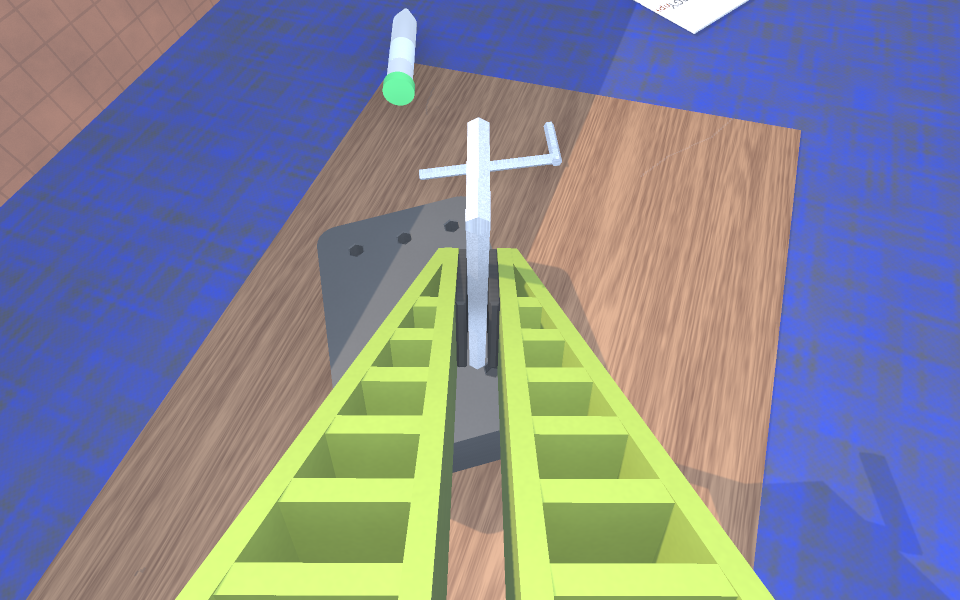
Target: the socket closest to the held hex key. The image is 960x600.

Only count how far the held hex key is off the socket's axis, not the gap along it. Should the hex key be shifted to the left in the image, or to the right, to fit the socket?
It should be shifted to the right.
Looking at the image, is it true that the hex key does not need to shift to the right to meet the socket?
No
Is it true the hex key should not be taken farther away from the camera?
No
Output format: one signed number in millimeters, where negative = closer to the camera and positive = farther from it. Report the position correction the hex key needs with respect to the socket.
1.0
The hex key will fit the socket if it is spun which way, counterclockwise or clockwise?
counterclockwise
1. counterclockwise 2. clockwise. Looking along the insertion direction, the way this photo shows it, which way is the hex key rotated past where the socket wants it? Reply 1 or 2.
2
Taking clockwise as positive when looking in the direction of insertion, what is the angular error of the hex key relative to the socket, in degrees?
14°
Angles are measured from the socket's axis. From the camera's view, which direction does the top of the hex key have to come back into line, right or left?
Left
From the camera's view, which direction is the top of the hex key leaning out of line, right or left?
Right
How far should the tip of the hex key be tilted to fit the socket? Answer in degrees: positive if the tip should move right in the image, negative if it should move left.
+5°
